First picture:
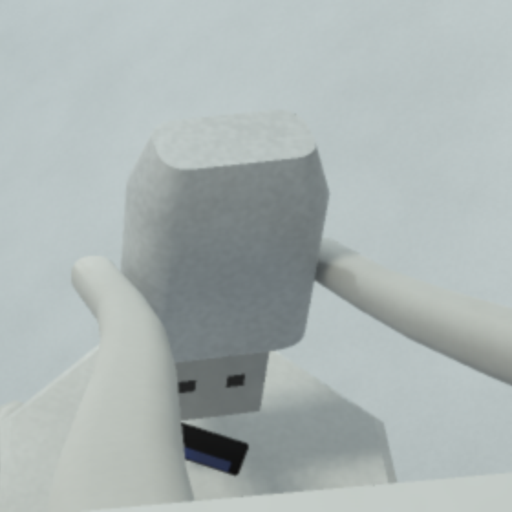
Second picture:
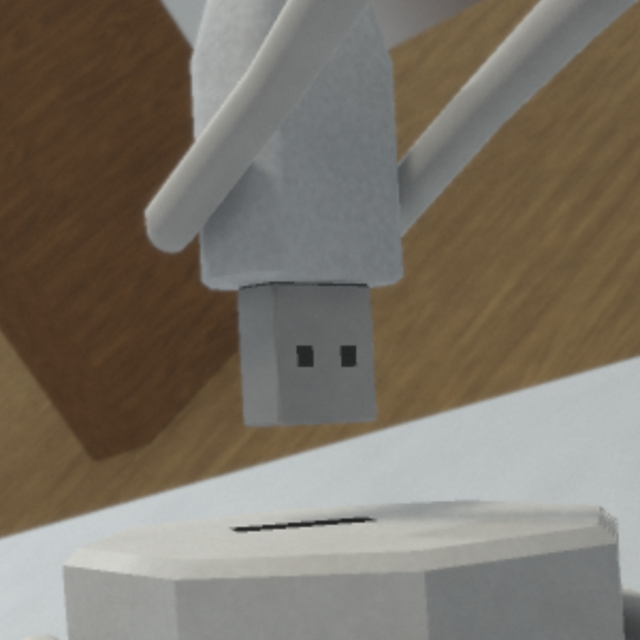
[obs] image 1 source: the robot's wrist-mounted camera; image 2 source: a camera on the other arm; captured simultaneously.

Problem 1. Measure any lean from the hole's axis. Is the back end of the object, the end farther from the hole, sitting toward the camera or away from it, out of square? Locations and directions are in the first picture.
Away from it

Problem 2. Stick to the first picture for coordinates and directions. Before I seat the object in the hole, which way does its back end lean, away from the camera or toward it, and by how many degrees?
Away from the camera, by 2 degrees.
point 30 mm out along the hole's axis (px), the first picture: (201, 256)
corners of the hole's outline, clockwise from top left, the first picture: (145, 410), (250, 444), (237, 477), (131, 442)
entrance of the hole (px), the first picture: (190, 443)
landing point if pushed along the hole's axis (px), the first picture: (197, 453)
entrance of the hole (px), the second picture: (302, 524)
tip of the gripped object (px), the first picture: (200, 403)

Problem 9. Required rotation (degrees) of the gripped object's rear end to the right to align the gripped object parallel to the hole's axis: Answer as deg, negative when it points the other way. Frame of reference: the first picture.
-2

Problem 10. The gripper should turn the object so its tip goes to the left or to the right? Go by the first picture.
So the tip goes to the right.

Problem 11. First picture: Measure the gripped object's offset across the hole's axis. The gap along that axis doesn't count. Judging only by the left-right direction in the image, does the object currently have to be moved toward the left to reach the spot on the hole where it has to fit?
Yes

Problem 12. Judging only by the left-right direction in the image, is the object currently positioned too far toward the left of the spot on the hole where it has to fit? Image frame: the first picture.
No
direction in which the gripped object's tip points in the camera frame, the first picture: [0.03, 0.80, 0.60]

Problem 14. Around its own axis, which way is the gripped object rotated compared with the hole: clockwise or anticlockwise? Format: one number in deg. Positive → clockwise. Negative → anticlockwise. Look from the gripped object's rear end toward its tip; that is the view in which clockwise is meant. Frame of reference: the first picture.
-33

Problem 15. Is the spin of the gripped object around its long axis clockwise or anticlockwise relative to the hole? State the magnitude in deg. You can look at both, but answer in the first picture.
33 degrees anticlockwise
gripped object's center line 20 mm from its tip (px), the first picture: (217, 271)
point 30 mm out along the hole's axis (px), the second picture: (278, 179)

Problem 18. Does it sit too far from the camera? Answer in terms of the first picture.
No.

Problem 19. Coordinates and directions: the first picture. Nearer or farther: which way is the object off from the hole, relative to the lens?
Nearer
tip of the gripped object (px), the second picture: (311, 424)
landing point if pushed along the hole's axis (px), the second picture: (318, 524)
